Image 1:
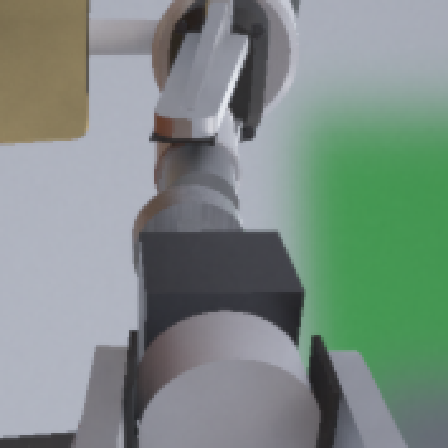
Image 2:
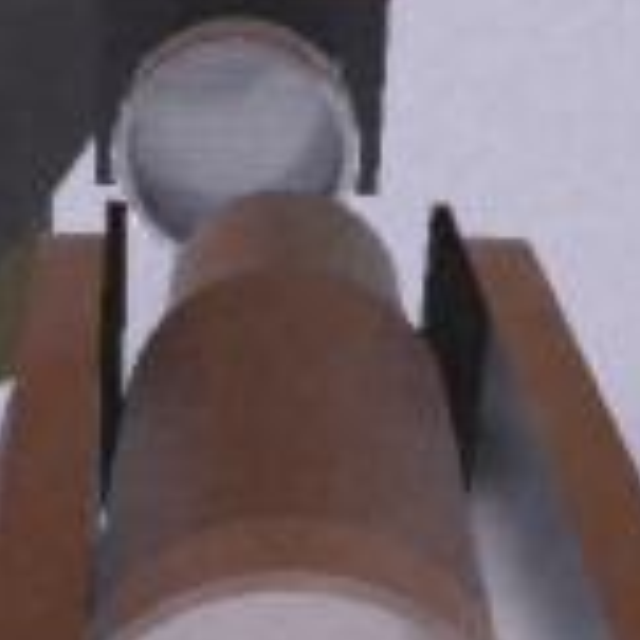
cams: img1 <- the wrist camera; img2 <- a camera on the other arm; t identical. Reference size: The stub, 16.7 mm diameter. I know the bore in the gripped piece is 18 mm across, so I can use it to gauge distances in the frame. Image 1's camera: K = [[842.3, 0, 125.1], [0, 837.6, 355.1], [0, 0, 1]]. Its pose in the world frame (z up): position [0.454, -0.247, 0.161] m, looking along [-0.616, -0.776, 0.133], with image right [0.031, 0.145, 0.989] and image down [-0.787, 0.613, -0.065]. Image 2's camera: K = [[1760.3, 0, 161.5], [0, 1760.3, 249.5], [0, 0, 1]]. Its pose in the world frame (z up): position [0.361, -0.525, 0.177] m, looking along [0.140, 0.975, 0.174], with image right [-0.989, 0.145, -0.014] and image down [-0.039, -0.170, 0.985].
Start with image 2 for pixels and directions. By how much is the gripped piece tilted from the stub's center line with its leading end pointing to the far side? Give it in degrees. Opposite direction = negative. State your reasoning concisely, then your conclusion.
Leading end at (235, 157)
50 mm back along its center line: (242, 50)
If it were straight, that would be at (244, 15)
The difference has a component of 35.0 px to the far side
At about 8.85 px/mm, that's 35.0 / 8.85 = 4.0 mm
Its rear end leans asin(4.0 / 50) = 5° that way, so its leading end points to the near side
Answer: -5
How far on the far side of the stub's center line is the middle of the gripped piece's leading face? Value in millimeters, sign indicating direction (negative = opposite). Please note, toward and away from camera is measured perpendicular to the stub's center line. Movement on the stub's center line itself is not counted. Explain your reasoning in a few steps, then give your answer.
Image 2: leading end at (235, 157), stub at (283, 297)
Image 1: leading end at (187, 237), stub at (199, 209)
Let g be the gap along the axis, d the offset away from image 2's camera, and s the offset to the right in image 2
s ≈ -4.0 mm
In image 2 it looks 11.8 mm out along the axis: 0.39 g - 0.92 d - 0.04 s = 11.8
In image 1 it looks 4.8 mm out along the axis: 0.39 g + 0.11 d + 0.91 s = 4.8
Solving: g = 22.5 mm, d = -3.1 mm
Answer: -3.1
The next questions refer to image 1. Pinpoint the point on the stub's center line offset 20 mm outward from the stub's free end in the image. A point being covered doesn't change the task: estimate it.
(202, 251)
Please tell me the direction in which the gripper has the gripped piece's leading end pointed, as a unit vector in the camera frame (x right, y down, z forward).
[-0.03, -0.54, 0.84]
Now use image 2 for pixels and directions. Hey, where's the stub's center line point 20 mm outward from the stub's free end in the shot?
(282, 204)
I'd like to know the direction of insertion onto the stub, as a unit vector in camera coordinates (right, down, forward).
[-0.06, 0.36, -0.93]
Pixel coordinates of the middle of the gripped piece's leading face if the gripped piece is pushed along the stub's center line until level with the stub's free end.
(228, 255)
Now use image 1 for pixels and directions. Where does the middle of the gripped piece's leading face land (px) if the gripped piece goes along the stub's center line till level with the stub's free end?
(185, 191)
